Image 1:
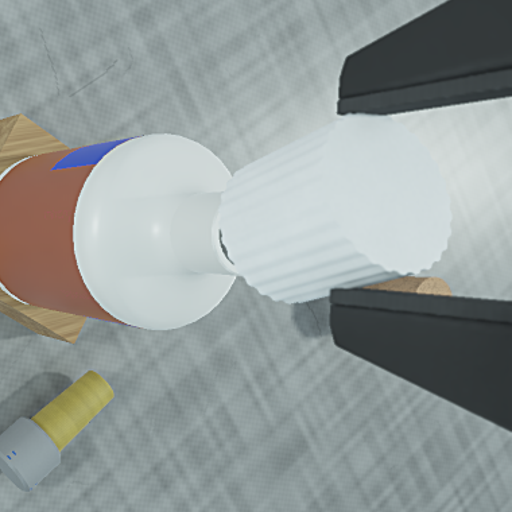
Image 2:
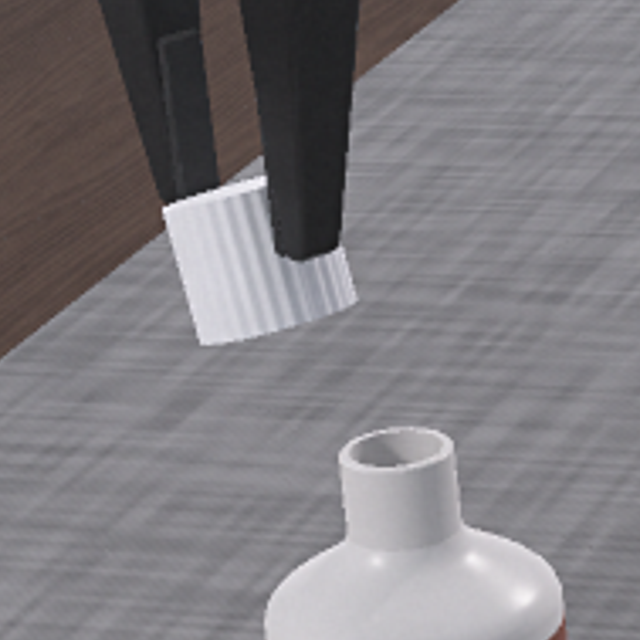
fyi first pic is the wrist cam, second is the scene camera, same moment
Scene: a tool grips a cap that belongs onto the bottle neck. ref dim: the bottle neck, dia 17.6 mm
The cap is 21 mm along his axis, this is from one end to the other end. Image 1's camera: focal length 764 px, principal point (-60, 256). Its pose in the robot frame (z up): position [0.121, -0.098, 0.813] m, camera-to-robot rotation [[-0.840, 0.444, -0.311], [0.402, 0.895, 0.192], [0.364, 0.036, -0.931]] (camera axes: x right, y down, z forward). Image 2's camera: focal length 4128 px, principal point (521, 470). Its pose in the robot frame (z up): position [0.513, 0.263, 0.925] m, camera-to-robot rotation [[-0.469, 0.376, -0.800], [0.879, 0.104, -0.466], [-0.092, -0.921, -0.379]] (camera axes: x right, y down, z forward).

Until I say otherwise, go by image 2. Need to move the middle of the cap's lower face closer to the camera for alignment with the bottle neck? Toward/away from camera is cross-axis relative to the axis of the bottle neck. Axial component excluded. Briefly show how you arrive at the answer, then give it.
Image 2: leading end at (278, 321), bottle neck at (395, 448)
Image 1: leading end at (278, 231), bottle neck at (247, 233)
Let g be the gap along the axis, d the offset away from image 2's camera, and s the offset to the right in image 2
s ≈ -15.2 mm
In image 2 it looks 20.5 mm out along the axis: 0.93 g + 0.37 d = 20.5
In image 1 it looks -0.4 mm across the axis (down is positive): -0.86 d + 0.51 s = -0.4
Solving: g = 25.4 mm, d = -8.5 mm
=> no
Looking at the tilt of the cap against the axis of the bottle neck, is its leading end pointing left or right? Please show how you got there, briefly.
Leading end at (278, 321)
20 mm back along its center line: (242, 191)
If it were straight, that would be at (263, 193)
The difference has a component of 21.1 px left
At about 6.84 px/mm, that's 21.1 / 6.84 = 3.1 mm
Its tail end leans asin(3.1 / 20) = 9° that way, so its leading end points right
=> right
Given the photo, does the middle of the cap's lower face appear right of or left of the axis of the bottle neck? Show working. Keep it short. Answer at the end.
Leading end at (278, 321), bottle neck at (395, 448)
Gap along the axis ≈ 25.6 mm
Pushed straight on, it lands at (298, 481)
Its miss has a component of 100.7 px left
Scale that way ≈ 6.62 px/mm
Offset = 100.7 / 6.62 = 15.2 mm
=> left
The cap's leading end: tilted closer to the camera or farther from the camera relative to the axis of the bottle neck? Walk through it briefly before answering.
If it were straight, the cap would be seen about 70° from end-on
It's seen about 84° from end-on
Its tail end leans 84 - 70 = 14° farther from the camera, so its leading end points closer to the camera
=> closer
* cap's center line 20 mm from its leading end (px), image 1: (384, 192)
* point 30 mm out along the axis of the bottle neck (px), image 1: (379, 235)
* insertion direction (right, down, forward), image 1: [-0.36, -0.04, 0.93]
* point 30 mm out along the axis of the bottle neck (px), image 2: (375, 263)
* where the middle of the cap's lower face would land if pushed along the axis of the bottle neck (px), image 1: (176, 230)
